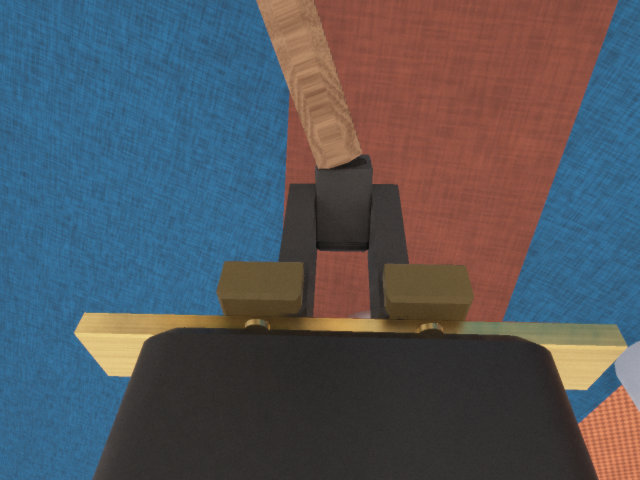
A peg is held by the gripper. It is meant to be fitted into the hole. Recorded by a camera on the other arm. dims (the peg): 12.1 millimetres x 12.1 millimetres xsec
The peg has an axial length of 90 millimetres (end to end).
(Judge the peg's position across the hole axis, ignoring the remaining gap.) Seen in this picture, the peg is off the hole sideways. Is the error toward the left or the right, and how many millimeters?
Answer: Toward the left, 1.0 mm

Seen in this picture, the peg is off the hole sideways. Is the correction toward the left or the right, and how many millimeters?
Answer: Toward the right, 1.0 mm

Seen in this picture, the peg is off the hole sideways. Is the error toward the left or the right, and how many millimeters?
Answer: Toward the left, 1.0 mm

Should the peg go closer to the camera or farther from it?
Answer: Farther

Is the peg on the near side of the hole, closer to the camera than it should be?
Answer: Yes

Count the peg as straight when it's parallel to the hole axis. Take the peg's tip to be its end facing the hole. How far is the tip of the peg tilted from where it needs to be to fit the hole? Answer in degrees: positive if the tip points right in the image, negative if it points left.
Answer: +19°
